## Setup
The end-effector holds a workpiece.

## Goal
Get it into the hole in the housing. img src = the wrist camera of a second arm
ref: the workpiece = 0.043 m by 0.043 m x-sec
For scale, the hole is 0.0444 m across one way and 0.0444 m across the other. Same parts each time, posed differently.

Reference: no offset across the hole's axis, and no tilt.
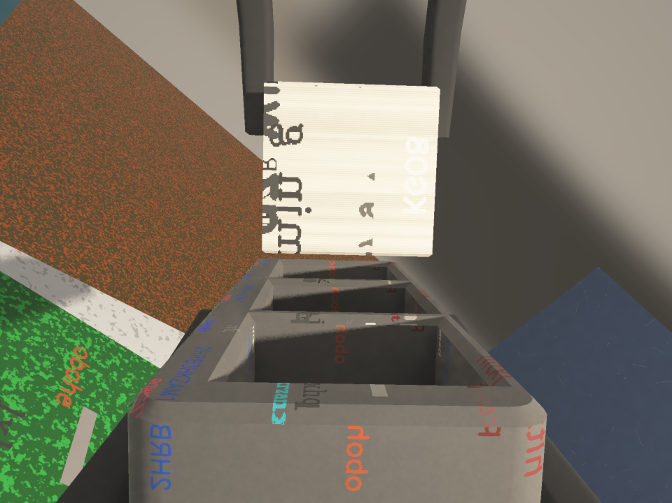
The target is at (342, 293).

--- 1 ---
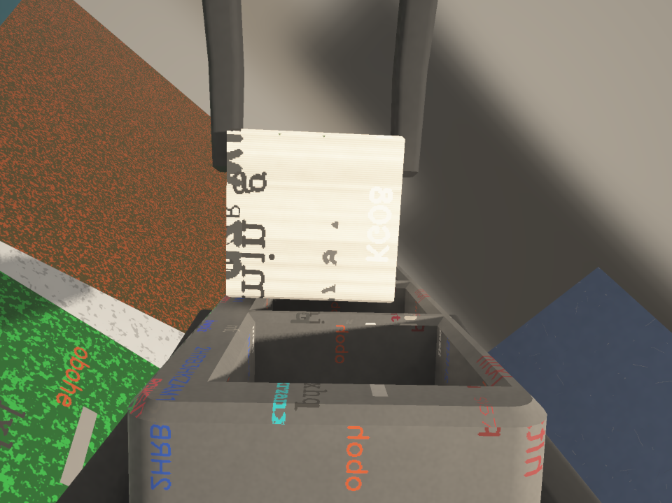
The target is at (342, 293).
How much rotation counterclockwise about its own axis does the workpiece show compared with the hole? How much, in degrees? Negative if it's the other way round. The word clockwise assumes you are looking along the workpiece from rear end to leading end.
0
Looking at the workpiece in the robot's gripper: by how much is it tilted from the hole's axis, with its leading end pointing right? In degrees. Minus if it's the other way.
-1
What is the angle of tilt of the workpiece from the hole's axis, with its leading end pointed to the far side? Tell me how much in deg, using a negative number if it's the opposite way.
5
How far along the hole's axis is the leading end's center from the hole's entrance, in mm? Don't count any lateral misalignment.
3.7 mm

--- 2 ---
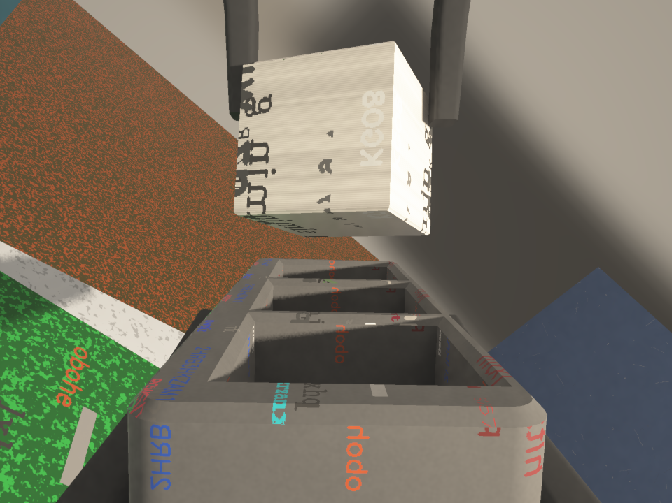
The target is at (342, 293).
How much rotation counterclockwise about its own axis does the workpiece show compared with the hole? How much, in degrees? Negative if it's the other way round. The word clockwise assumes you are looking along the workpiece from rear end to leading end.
-24
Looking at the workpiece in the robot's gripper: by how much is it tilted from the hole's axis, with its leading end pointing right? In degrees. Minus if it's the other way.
-1
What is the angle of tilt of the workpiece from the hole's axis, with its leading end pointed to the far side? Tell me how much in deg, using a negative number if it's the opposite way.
-13
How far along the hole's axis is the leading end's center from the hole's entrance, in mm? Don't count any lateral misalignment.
20.1 mm

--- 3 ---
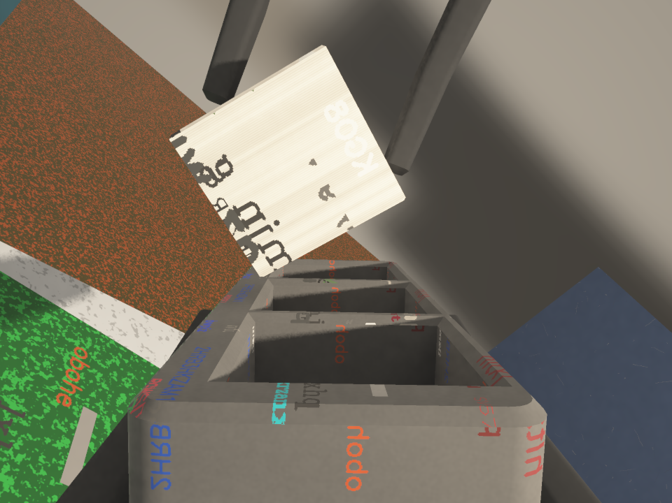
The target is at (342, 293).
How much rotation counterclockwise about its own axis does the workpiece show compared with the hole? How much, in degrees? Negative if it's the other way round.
-2
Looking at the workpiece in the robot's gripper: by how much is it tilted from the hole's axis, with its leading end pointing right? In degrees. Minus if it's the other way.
31
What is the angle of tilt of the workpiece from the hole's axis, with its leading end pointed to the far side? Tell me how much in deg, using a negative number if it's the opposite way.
15
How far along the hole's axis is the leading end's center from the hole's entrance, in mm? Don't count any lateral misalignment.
22.3 mm

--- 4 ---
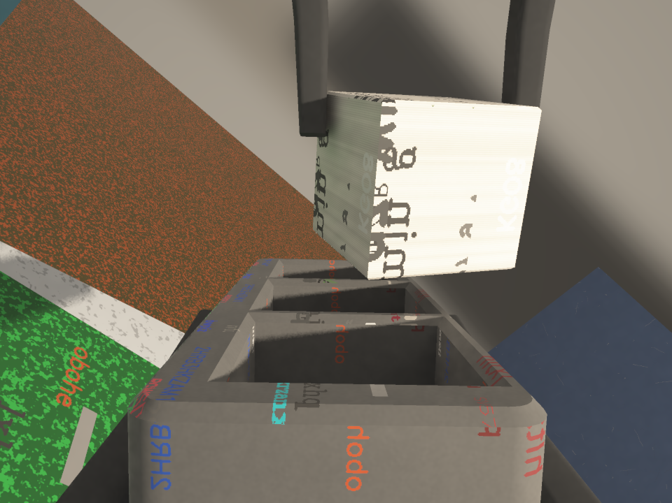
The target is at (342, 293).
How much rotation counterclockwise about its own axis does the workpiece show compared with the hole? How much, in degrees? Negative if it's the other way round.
19
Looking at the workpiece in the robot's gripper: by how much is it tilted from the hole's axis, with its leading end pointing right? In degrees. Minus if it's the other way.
-3
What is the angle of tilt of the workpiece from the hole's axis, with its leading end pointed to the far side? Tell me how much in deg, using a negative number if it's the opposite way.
11
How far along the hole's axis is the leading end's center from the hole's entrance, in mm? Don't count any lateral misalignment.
13.9 mm

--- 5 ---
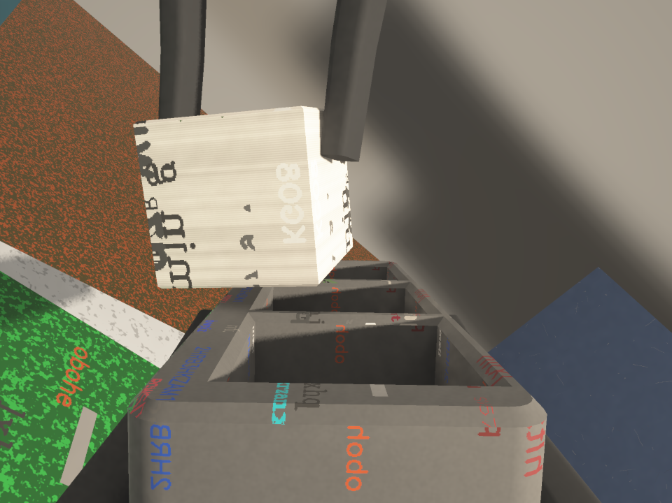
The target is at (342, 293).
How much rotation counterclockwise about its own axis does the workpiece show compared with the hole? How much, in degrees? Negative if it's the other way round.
-15
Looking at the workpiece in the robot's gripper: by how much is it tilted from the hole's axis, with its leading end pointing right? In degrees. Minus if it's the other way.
6
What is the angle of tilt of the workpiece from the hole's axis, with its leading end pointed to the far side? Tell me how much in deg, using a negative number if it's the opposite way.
5
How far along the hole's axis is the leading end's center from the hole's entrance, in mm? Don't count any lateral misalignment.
7.9 mm
